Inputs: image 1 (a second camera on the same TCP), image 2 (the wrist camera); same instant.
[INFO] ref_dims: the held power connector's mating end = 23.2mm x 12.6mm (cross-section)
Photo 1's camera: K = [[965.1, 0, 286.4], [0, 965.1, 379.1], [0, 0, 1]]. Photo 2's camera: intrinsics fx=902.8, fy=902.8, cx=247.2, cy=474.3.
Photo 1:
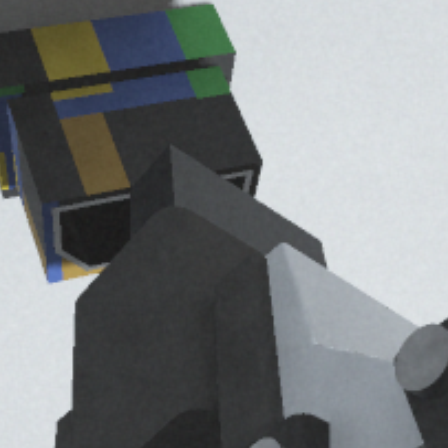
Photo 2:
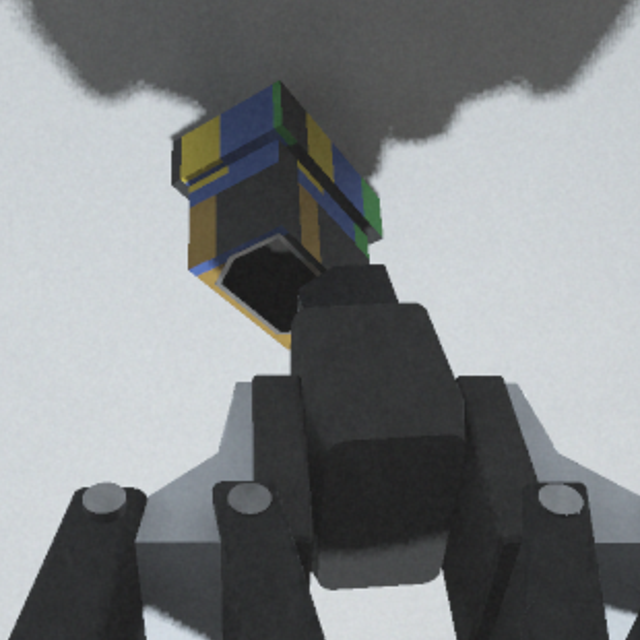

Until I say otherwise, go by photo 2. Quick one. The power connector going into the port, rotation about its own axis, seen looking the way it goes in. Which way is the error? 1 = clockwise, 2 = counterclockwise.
1

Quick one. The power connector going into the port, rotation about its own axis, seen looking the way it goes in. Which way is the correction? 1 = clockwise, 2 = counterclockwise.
2

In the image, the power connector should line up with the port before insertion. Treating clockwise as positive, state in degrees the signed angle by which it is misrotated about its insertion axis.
+36°

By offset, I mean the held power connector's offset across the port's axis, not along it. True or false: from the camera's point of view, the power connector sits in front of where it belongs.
False

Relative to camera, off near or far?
Far

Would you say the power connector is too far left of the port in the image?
No

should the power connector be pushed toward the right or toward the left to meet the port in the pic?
toward the left

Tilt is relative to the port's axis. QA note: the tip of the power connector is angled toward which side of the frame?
Left

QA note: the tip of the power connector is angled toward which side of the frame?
Left

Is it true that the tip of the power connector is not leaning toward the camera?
Yes

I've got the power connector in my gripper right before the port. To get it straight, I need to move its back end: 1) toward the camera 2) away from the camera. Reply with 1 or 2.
2

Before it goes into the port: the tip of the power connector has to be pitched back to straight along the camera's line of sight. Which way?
Toward the lens
